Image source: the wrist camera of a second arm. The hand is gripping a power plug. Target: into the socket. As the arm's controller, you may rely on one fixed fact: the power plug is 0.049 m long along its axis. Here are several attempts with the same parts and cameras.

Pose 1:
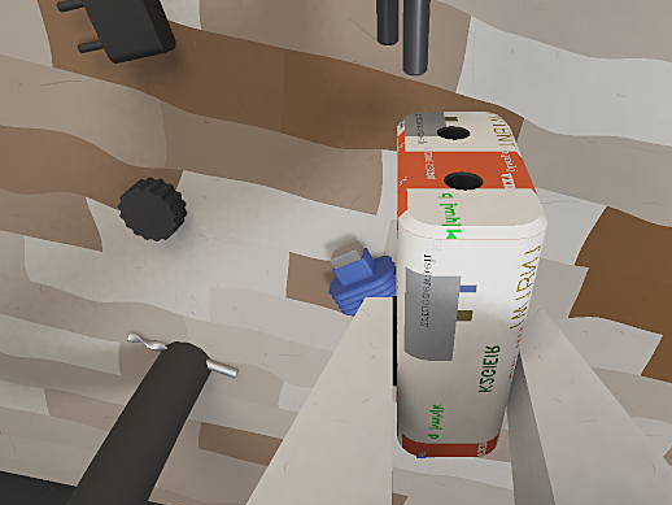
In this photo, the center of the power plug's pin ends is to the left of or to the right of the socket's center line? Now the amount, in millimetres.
left, 11 mm

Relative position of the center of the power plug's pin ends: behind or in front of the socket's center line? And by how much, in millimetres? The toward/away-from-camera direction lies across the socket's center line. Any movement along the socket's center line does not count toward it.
behind, 18 mm
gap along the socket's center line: 11 mm

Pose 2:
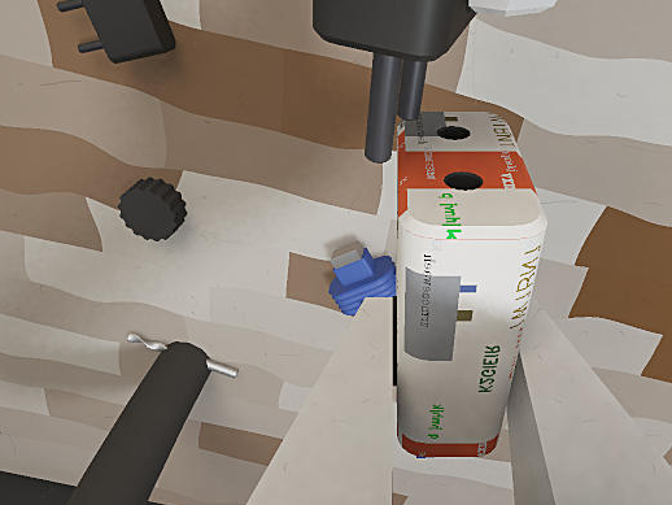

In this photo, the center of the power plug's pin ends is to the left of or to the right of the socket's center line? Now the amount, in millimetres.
left, 11 mm

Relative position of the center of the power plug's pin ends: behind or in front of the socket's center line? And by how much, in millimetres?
behind, 1 mm
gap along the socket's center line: 3 mm

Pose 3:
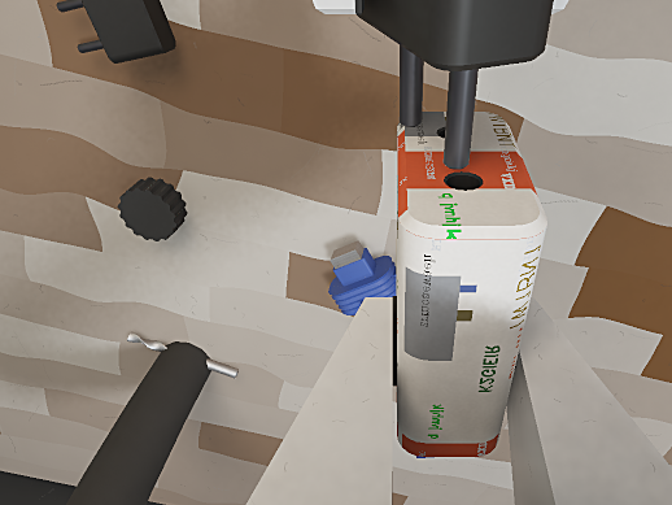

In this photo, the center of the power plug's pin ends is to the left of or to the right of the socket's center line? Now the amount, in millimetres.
left, 5 mm

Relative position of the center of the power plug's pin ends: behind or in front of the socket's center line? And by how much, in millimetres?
behind, 4 mm
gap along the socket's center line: 0 mm

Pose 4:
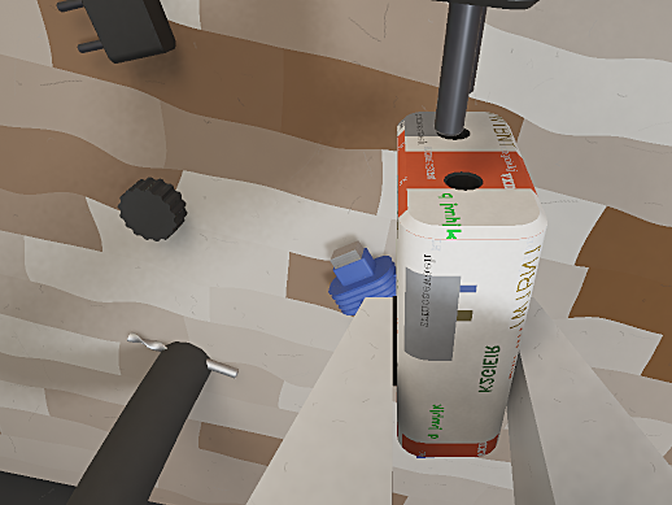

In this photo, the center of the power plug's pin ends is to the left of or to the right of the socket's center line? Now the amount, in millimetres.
left, 1 mm

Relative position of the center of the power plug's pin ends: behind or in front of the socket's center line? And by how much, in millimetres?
in front, 2 mm
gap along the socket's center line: 9 mm

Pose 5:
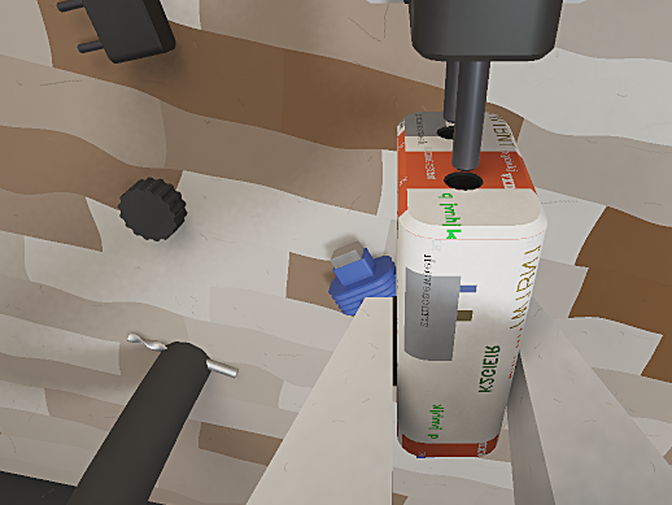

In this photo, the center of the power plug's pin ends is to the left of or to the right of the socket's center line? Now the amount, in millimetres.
0 mm

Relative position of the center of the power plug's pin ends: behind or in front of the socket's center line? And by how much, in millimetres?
0 mm
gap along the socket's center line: 3 mm

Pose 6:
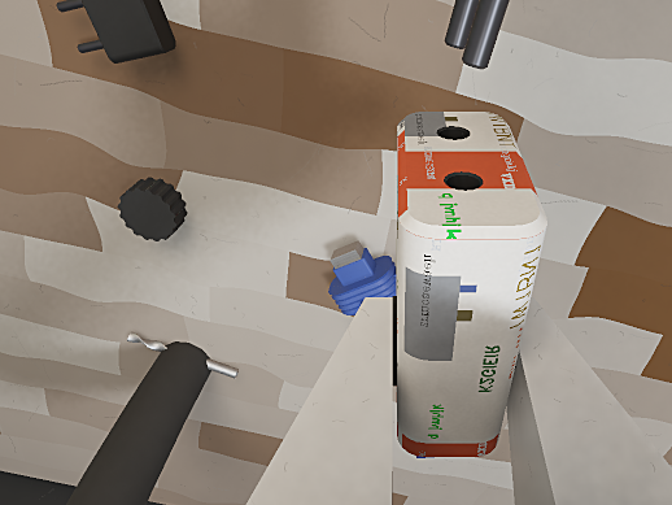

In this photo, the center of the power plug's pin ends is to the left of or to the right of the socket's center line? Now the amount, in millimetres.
left, 1 mm

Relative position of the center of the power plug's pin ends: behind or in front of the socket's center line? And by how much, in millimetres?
behind, 11 mm
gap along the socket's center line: 13 mm

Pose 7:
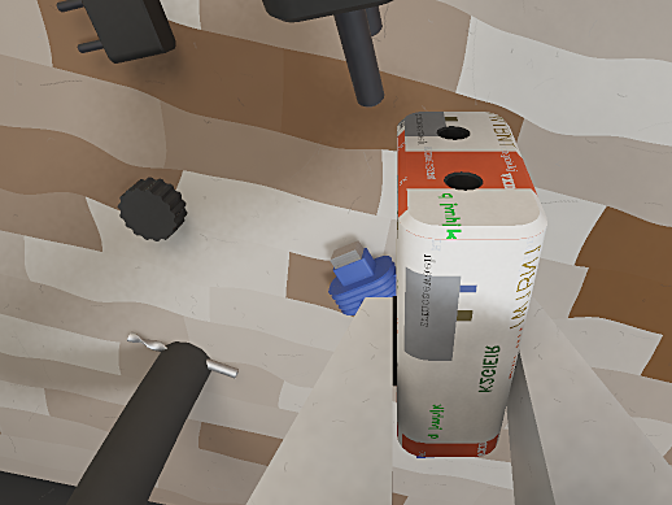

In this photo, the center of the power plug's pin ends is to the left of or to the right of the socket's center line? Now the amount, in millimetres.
left, 15 mm

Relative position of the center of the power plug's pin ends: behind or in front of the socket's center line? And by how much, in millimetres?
behind, 4 mm
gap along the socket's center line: 14 mm

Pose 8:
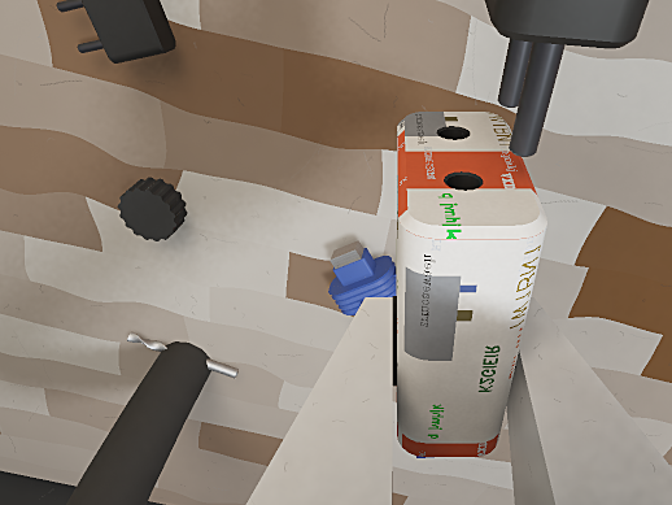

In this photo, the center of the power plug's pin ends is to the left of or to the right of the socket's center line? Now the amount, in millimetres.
right, 9 mm

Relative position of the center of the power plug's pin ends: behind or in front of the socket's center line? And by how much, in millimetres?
behind, 2 mm
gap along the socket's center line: 5 mm
